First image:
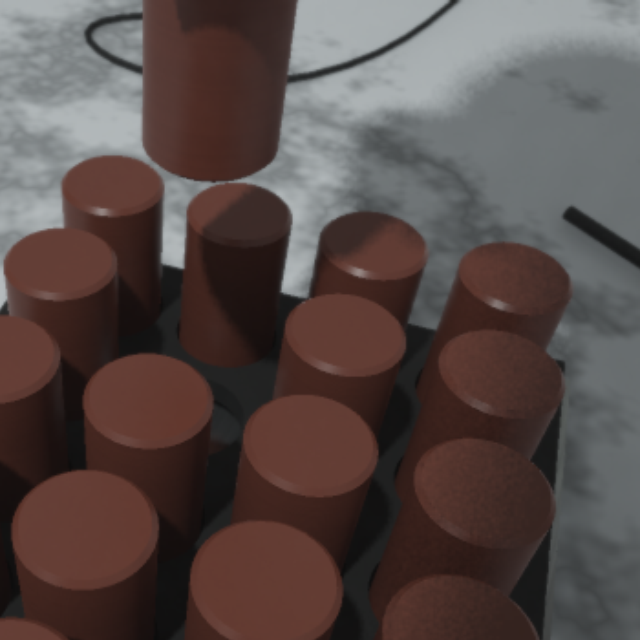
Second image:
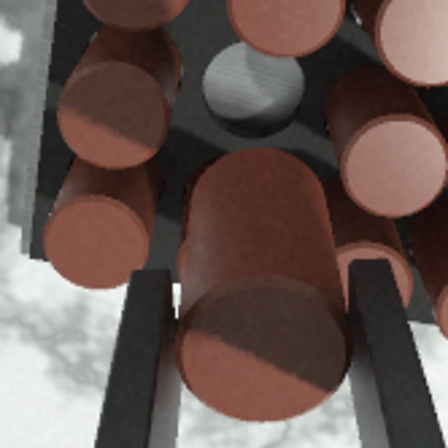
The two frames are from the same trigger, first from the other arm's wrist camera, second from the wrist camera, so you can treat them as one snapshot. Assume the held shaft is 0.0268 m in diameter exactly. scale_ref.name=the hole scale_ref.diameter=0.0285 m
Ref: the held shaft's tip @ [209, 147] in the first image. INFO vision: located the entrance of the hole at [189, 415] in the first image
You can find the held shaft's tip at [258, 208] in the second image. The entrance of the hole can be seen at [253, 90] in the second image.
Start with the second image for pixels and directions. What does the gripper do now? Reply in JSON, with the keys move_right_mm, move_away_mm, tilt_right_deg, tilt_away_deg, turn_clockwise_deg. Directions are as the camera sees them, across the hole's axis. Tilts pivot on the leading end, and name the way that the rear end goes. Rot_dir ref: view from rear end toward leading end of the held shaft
{"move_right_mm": 0.4, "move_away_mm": -0.1, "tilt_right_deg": 0, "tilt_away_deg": 0, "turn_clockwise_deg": 0}
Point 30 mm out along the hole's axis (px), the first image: [196, 329]
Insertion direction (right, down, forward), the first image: [-0.03, 0.65, 0.76]
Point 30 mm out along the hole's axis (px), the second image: [255, 126]
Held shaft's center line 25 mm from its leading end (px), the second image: [260, 270]
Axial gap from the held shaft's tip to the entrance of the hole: 77.7 mm
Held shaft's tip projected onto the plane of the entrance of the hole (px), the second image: [252, 90]
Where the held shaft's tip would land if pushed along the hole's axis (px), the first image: [189, 413]
